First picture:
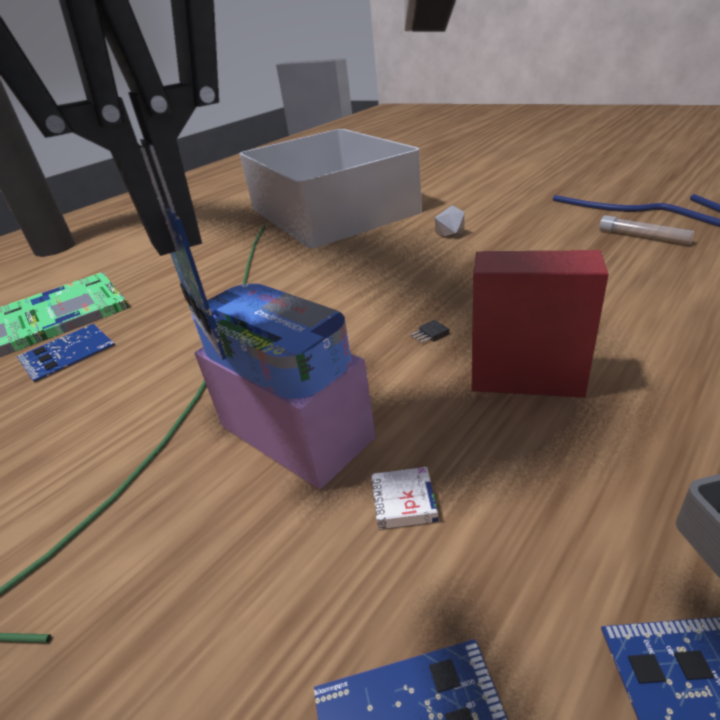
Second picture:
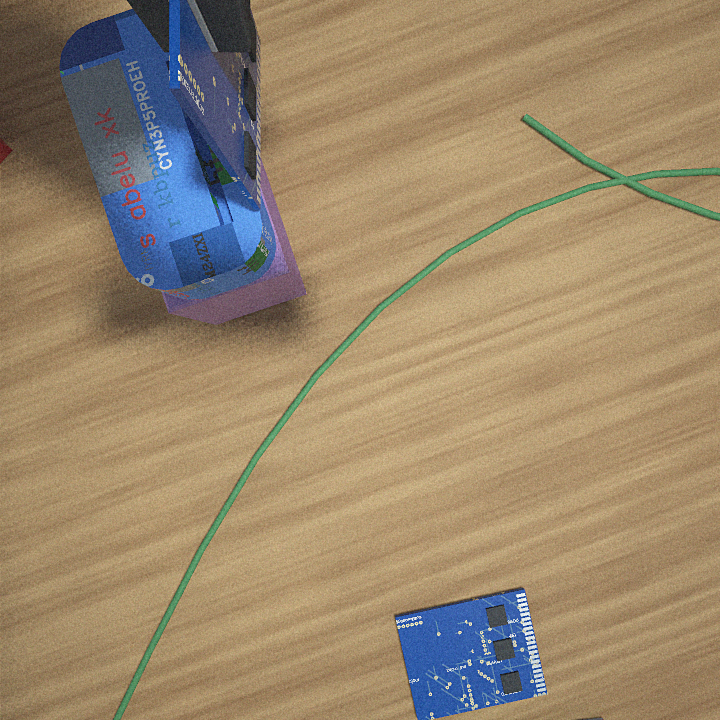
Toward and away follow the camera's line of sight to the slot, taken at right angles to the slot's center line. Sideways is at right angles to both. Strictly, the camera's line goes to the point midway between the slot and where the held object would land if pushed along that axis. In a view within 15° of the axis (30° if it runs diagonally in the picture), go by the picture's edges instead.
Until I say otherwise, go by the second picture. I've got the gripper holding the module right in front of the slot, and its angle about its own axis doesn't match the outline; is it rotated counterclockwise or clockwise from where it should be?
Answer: It's rotated 18.6° clockwise from where it should be.

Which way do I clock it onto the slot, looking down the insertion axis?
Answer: Counterclockwise

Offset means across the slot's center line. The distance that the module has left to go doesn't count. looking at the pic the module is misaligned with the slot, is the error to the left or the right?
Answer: to the right

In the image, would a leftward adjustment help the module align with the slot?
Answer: Yes
